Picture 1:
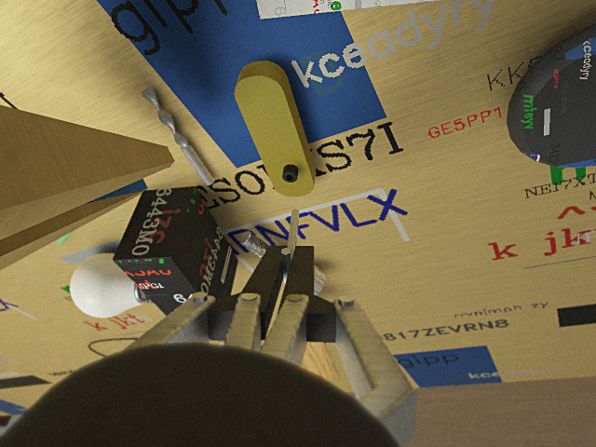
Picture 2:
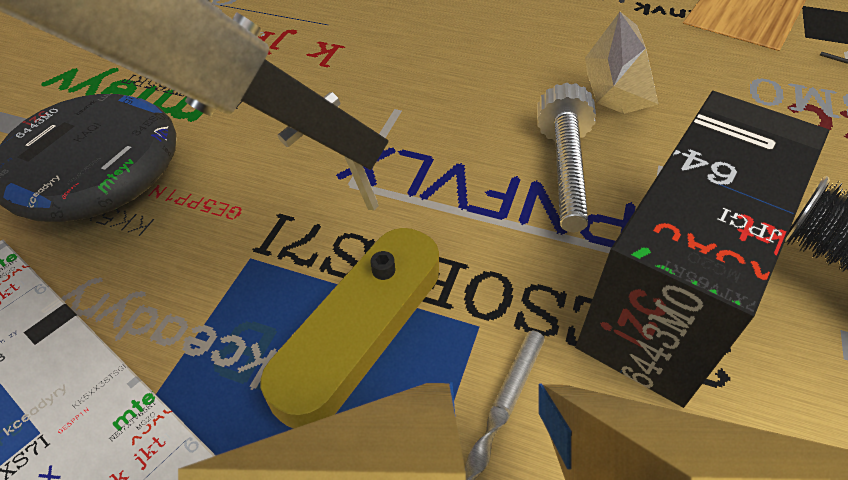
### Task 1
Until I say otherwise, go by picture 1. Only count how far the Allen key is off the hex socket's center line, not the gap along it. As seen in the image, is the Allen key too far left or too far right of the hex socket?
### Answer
Too far right

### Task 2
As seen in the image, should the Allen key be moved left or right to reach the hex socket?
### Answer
Left

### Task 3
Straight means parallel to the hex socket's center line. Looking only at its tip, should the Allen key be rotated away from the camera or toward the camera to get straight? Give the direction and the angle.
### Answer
Toward the camera, 11°

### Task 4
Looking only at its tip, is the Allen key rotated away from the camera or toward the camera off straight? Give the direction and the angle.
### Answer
Away from the camera, 11°

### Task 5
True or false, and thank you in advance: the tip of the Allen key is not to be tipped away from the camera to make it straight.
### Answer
True

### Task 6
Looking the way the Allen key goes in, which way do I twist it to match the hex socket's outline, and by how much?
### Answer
Counterclockwise, 12°

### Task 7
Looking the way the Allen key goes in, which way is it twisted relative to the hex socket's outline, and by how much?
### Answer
Clockwise, 12°

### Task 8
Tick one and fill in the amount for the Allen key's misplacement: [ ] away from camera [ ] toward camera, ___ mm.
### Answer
Away from camera, 1.8 mm

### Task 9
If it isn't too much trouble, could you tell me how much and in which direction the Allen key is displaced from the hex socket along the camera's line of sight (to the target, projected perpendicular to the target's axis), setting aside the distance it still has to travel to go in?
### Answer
1.8 mm away from the camera
